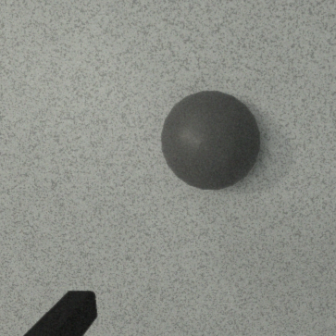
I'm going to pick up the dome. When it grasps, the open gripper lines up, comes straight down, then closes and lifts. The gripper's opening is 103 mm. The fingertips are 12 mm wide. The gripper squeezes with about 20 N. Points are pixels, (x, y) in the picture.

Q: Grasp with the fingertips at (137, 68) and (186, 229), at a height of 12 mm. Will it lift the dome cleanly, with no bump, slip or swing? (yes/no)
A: no
